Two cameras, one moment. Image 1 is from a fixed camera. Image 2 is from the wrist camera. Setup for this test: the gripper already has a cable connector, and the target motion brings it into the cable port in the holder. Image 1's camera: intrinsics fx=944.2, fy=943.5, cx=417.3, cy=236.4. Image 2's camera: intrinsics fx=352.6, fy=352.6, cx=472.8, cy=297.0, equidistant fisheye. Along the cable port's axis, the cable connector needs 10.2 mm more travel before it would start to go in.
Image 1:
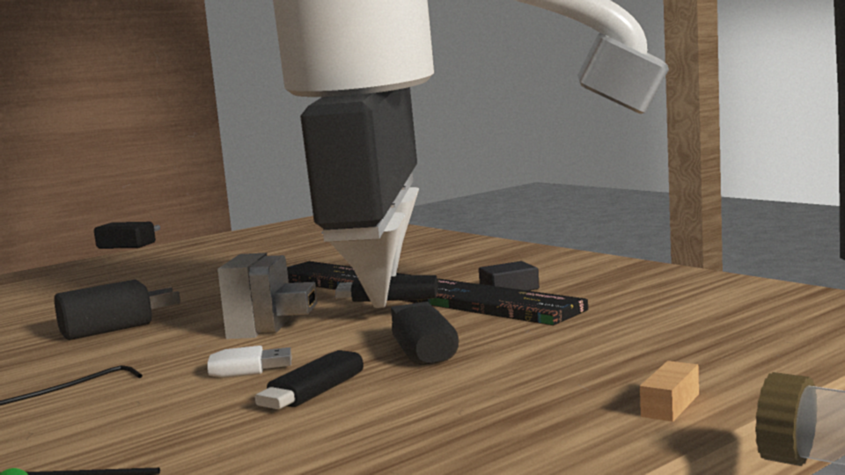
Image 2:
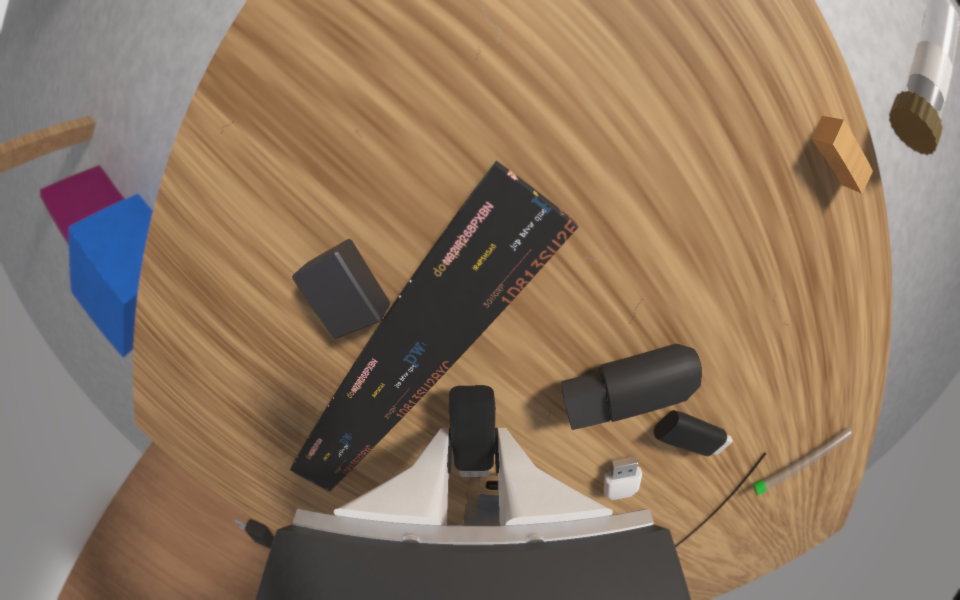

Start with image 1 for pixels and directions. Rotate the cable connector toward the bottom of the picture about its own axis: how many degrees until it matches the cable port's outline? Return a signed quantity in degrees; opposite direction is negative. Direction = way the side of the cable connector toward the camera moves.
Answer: -5.0
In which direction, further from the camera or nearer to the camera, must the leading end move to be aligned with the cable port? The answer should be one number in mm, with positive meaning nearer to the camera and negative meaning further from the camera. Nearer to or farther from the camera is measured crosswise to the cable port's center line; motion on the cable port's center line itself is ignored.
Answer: +10.9
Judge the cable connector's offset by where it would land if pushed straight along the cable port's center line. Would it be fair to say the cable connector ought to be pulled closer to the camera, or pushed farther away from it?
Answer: pulled
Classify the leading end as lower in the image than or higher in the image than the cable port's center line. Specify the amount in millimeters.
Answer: 3.0 mm higher
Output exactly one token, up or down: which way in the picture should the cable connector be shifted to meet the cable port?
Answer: down
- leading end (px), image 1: [337, 290]
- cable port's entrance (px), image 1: [311, 297]
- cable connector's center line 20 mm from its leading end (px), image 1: [378, 288]
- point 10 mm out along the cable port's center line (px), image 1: [332, 297]
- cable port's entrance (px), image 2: [500, 485]
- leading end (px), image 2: [474, 472]
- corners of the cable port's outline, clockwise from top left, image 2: [486, 480], [514, 481], [514, 490], [485, 489]
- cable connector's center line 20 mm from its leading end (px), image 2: [473, 445]
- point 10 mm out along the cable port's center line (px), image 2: [501, 474]
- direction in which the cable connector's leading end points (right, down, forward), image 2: [0.02, 0.88, 0.48]
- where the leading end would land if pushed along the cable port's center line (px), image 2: [474, 484]
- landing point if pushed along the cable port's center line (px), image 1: [317, 291]
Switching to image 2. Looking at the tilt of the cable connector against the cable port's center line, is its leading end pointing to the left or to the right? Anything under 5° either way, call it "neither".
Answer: neither
